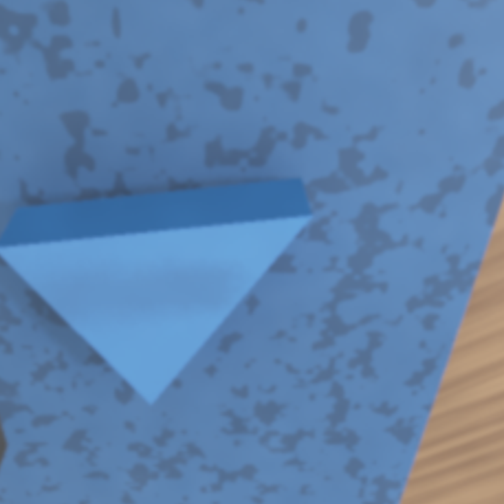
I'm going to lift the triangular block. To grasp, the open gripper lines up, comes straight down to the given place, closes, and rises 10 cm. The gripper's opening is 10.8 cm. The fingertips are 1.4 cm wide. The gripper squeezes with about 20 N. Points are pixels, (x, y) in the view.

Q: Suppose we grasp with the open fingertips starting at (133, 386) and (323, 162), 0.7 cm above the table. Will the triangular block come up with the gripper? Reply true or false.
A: true
